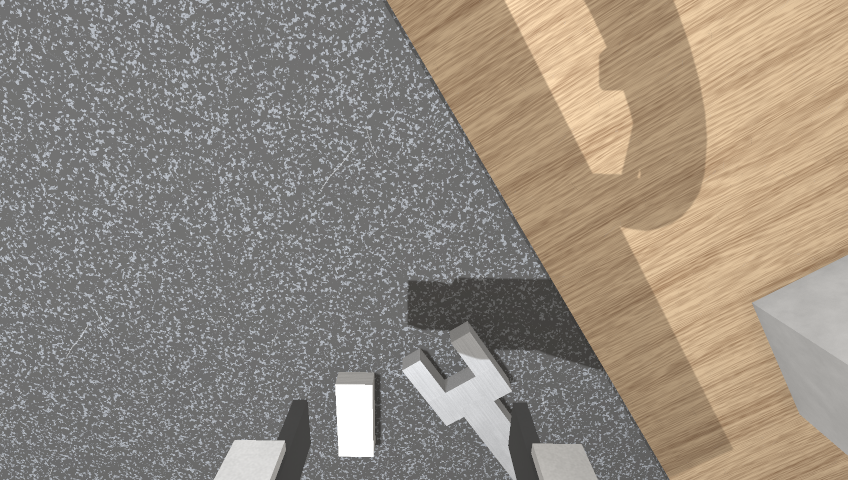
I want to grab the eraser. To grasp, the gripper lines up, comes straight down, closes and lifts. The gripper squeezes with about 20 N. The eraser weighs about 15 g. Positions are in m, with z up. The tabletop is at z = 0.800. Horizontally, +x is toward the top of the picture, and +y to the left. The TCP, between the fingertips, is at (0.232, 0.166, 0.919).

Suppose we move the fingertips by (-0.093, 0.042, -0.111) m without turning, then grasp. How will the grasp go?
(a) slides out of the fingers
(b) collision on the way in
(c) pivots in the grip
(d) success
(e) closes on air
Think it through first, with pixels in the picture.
Open fingertips: (298, 412) and (406, 413)
Their height above the table: 0.008 m
Way in: clear.
The fingers overlap it by 0.005 m from their tips.
Width at the pads: 0.023 m
Once gripped, the pads press on it head-on.
Weight: about 15 g
Center of mass: (356, 414), 0.003 m horizontally from the middle of where it's gripped
The pads can hold that.
Answer: d

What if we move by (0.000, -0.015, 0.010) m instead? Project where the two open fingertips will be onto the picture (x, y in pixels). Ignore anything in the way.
(347, 442) and (560, 445)

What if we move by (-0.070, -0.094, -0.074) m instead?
(514, 424) and (639, 426)

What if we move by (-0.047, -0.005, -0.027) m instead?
(344, 461) and (502, 463)
